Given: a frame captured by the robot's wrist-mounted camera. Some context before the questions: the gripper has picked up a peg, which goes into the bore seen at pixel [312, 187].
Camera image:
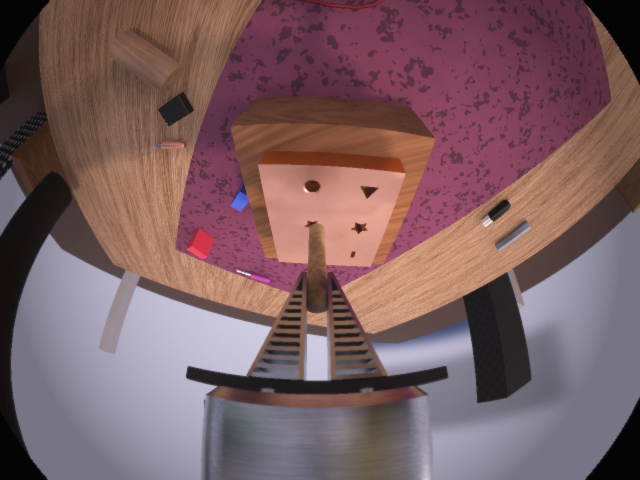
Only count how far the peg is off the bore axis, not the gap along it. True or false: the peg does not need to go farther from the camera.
True
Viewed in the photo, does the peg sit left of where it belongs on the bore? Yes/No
No
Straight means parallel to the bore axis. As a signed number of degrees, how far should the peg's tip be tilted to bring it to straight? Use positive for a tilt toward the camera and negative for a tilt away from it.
+5°
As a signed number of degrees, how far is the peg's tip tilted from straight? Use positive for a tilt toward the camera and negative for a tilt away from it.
-5°
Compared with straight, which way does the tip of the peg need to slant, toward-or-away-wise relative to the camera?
Toward the camera
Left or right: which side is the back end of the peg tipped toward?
Right
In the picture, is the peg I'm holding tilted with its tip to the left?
Yes
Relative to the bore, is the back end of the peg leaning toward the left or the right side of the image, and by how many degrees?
Toward the right side, 3 degrees
